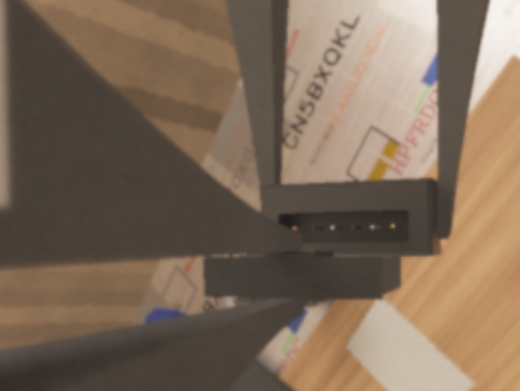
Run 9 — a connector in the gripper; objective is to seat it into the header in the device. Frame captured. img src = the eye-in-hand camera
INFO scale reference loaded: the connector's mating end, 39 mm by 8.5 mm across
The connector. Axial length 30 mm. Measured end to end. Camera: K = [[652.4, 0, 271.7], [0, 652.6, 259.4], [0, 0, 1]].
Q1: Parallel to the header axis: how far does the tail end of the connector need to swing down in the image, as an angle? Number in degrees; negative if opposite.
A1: 0
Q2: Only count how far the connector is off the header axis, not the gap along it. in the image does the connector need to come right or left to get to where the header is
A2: left
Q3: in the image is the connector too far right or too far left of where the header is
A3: too far right
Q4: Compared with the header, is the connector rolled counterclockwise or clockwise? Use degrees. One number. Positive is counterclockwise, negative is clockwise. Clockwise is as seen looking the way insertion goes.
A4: 0
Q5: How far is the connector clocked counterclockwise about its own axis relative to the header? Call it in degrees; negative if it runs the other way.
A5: 0
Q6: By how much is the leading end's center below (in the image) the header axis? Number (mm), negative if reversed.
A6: 12
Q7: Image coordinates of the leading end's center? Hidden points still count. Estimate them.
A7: [325, 271]
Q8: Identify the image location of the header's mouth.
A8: [341, 227]
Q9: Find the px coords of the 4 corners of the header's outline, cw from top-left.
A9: [277, 213], [408, 209], [409, 241], [278, 243]
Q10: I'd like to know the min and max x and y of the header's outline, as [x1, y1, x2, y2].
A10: [277, 209, 409, 243]
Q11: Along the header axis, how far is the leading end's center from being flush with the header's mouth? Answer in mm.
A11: Can't tell exactly from nearly end-on: about 12 to 33 mm. A look from the side would settle it.
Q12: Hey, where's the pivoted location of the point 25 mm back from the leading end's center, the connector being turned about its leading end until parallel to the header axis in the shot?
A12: [295, 276]
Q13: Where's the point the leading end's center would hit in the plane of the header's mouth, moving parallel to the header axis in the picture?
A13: [347, 267]
